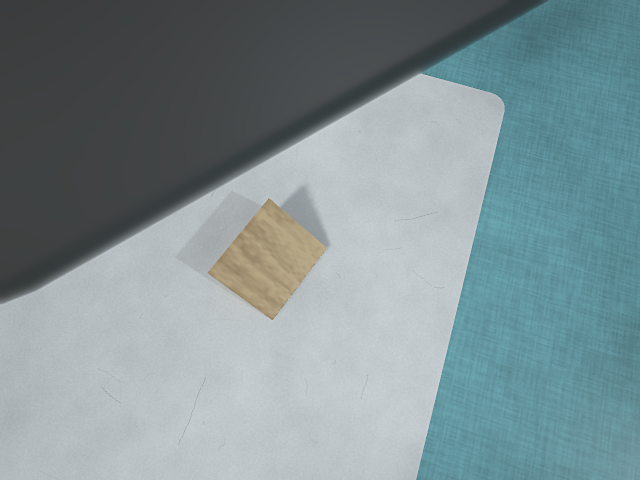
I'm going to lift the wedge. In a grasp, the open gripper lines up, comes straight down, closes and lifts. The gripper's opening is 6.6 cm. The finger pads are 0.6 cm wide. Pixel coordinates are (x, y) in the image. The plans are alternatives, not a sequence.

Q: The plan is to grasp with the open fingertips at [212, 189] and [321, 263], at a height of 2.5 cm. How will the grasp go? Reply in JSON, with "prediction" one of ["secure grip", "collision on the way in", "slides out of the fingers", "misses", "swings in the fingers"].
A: {"prediction": "misses"}

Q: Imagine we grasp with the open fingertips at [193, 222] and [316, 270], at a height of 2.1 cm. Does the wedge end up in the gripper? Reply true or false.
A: false
